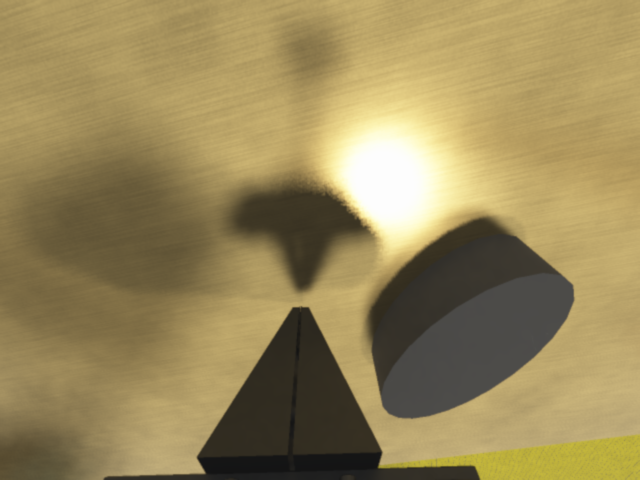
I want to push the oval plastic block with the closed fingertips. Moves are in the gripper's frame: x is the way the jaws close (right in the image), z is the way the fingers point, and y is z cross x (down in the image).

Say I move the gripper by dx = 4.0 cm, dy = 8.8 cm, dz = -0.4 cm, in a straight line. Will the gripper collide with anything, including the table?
No.
